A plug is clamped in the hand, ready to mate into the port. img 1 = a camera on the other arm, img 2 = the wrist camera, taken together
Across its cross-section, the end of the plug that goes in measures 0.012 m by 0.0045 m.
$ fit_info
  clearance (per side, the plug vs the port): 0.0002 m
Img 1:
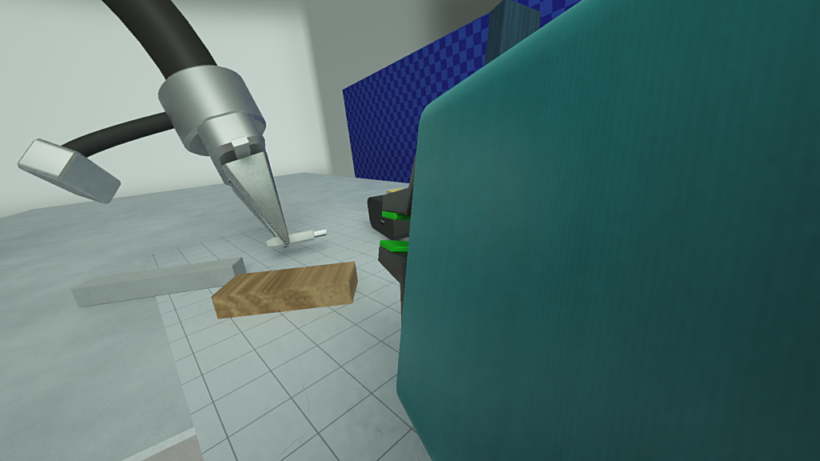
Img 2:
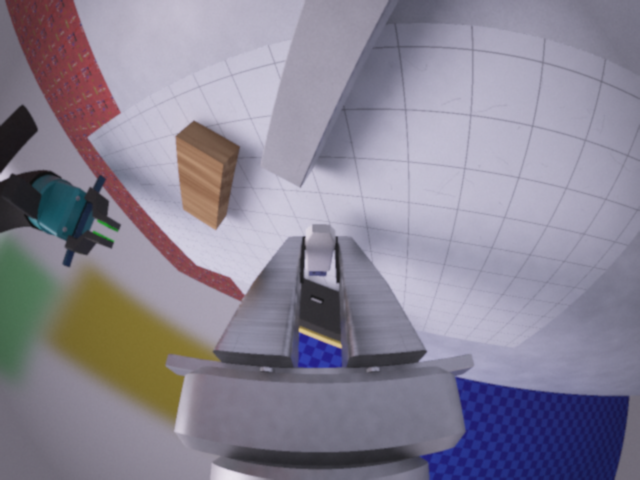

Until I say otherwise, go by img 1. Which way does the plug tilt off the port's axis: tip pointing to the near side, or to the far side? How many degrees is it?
0°
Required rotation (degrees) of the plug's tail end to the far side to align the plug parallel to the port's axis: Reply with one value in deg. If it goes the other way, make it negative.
0
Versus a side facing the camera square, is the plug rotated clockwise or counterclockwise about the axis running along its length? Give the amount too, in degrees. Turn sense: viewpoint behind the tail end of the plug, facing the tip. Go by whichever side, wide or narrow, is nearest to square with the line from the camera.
Hard to tell from this view: probably between 14° clockwise and 24° counterclockwise. I'd look again from closer, or from another side.
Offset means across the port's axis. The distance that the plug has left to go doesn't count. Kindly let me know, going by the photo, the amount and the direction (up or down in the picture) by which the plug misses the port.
Up, 1.4 mm
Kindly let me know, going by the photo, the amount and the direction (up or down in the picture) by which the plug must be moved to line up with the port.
Down, 1.4 mm
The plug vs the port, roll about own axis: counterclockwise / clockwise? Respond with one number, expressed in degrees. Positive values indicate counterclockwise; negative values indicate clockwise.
22
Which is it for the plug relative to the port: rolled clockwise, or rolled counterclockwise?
counterclockwise
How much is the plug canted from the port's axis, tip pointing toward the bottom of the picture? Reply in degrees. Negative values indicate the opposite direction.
0
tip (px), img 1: [326, 232]
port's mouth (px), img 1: [381, 222]
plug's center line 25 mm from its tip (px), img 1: [299, 237]
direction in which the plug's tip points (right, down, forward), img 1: [0.90, -0.20, 0.39]
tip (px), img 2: [317, 273]
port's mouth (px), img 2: [316, 299]
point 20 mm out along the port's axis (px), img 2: [317, 291]
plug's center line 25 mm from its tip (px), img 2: [319, 255]
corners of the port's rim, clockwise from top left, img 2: [311, 294], [324, 299], [322, 304], [309, 299]
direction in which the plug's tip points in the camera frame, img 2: [-0.04, 0.53, 0.85]
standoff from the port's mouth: 0.0575 m
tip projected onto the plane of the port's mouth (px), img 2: [315, 300]
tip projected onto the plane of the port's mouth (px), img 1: [381, 220]
